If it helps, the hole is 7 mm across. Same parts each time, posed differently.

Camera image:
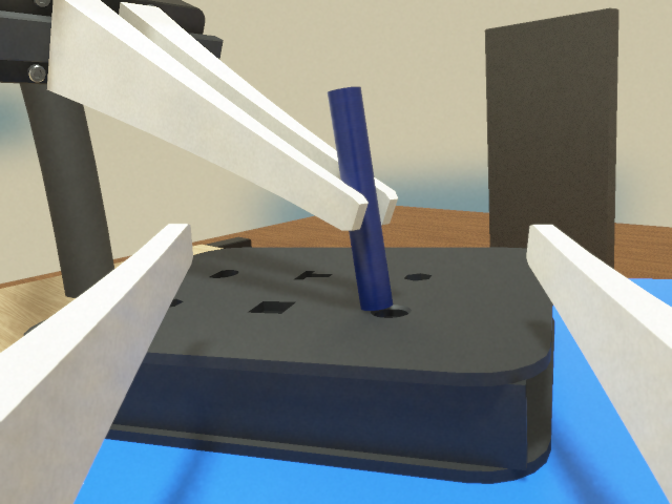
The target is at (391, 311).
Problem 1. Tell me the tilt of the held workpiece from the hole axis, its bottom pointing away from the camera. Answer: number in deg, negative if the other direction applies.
-4
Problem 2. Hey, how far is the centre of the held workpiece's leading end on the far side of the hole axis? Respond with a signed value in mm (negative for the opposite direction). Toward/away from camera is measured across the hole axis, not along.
2.2
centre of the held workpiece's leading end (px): (376, 306)

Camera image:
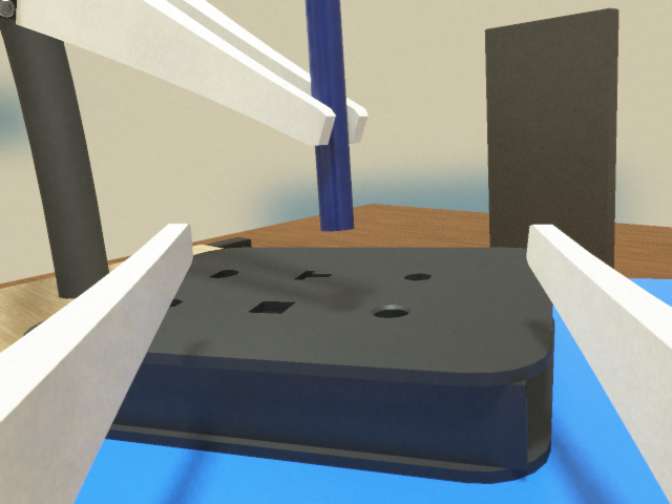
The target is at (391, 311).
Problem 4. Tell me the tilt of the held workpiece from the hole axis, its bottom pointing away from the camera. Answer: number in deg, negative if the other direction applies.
-5
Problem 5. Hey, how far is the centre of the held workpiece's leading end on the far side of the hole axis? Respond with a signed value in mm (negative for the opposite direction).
0.2
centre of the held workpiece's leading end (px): (337, 229)

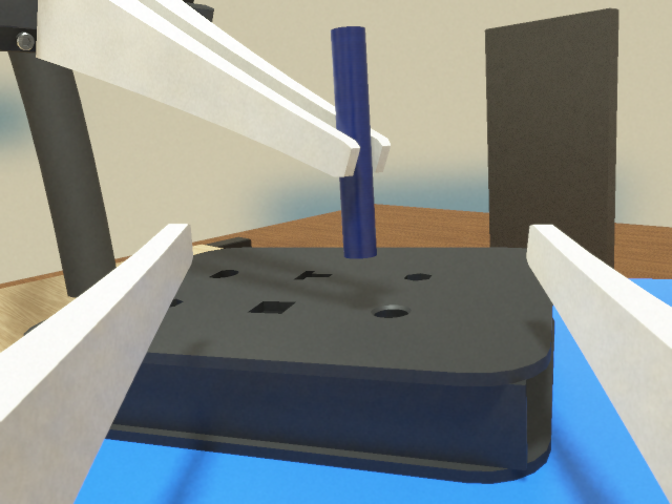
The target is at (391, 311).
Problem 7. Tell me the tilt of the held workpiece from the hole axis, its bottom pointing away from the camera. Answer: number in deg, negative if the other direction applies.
-3
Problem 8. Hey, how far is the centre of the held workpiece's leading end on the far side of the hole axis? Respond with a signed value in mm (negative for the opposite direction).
2.5
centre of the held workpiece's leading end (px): (360, 255)

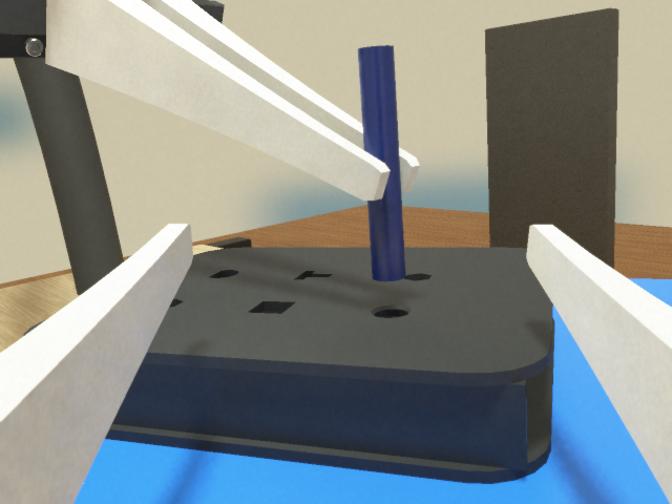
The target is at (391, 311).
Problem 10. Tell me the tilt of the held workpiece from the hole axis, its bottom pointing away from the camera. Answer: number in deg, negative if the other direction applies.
0
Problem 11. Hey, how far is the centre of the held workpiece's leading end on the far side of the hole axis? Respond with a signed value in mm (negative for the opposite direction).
0.0
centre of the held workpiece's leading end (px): (389, 277)

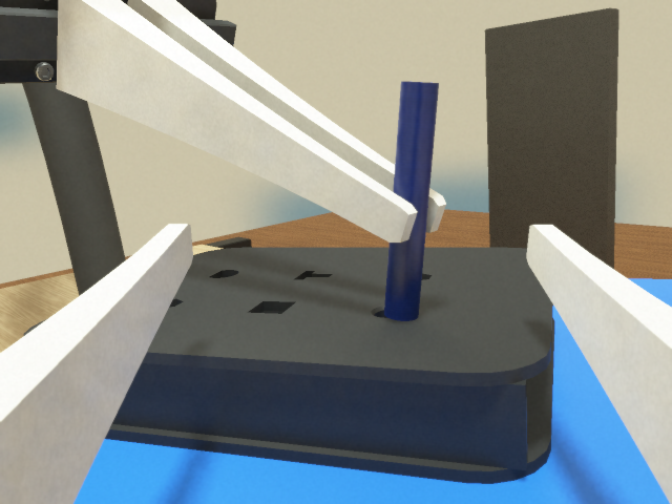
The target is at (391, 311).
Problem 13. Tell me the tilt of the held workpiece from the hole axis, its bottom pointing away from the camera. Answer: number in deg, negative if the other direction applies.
2
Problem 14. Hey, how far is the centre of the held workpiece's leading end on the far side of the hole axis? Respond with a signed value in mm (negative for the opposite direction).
-4.3
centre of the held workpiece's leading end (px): (401, 314)

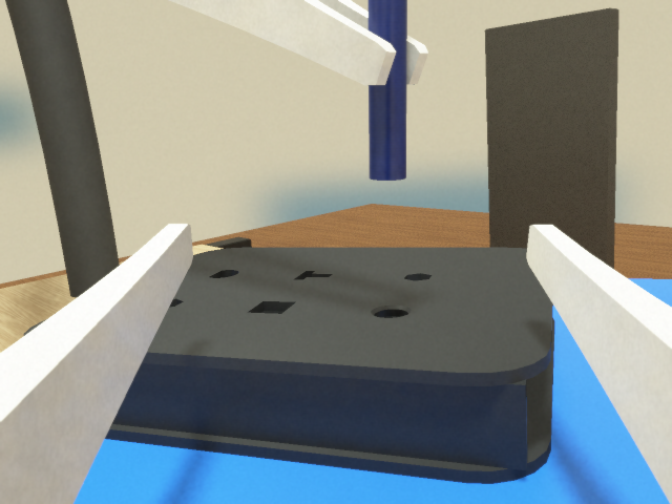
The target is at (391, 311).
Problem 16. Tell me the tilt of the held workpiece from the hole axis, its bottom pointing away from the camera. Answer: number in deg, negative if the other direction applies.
2
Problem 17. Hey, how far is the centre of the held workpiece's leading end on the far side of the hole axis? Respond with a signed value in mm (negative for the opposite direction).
-7.2
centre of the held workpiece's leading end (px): (387, 178)

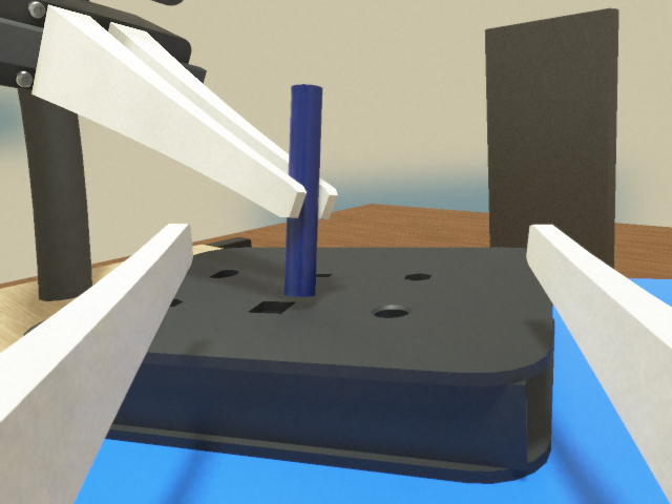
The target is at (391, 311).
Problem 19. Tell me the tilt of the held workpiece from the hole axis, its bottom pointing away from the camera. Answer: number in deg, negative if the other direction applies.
-10
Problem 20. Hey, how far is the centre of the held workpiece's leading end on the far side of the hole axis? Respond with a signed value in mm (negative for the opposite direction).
8.3
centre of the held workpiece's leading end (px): (299, 295)

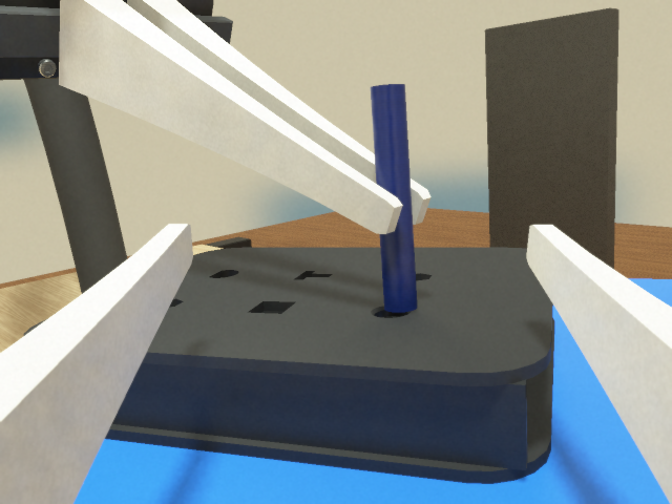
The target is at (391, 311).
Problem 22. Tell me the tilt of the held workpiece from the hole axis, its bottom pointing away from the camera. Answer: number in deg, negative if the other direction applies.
-3
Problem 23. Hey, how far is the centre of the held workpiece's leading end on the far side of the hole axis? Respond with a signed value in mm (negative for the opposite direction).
0.8
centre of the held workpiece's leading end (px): (400, 308)
